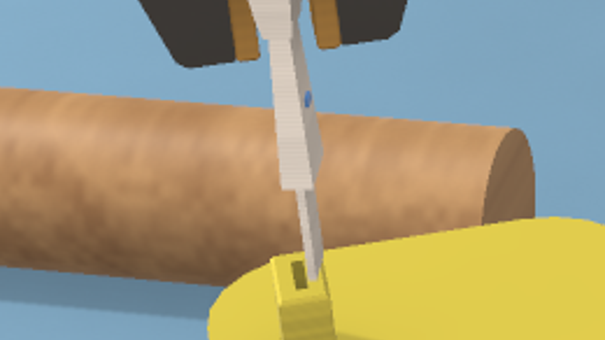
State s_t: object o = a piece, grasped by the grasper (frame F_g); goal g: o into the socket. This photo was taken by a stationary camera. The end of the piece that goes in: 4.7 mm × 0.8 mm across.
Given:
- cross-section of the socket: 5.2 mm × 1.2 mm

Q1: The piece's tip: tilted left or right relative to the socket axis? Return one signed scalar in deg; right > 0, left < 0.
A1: 0
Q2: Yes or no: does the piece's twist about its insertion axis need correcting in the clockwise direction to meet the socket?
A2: No
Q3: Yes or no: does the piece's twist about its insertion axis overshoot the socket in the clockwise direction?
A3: Yes
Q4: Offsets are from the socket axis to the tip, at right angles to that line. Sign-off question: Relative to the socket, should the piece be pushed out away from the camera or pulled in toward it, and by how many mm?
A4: Out away from the camera, 1 mm
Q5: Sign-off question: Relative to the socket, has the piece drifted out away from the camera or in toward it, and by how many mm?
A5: In toward the camera, 1 mm
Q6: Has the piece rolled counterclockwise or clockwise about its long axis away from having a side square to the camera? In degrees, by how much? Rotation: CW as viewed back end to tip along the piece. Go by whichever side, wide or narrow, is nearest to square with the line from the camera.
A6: 13 deg clockwise
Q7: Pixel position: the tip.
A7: (316, 267)
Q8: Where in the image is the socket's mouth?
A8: (299, 275)
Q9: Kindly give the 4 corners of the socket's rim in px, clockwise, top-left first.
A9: (290, 262), (303, 260), (308, 288), (295, 290)
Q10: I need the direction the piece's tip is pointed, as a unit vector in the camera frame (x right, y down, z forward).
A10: [0.04, 0.86, 0.50]
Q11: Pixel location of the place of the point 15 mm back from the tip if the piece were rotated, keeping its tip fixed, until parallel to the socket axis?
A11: (298, 135)
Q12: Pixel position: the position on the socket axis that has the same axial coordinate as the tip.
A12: (298, 265)
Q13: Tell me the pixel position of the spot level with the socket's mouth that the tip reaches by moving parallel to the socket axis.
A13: (317, 277)
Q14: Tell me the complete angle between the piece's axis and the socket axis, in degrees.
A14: 0
